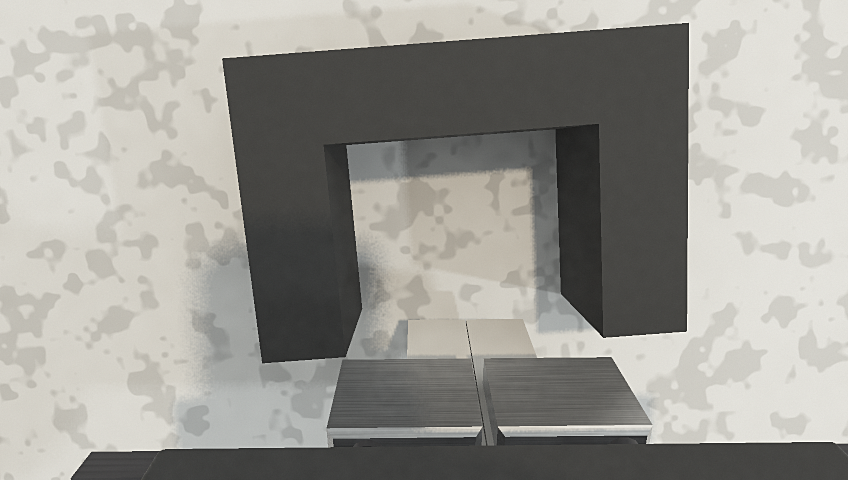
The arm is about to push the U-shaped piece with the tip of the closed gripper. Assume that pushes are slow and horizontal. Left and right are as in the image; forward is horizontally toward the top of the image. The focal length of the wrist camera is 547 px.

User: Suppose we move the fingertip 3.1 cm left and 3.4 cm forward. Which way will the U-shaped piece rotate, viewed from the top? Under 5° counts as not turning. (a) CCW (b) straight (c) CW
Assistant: c

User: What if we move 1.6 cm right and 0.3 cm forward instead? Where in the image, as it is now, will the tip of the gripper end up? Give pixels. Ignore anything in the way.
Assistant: (534, 328)

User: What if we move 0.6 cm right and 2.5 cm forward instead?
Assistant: (491, 233)

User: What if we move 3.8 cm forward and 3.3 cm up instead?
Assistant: (485, 180)
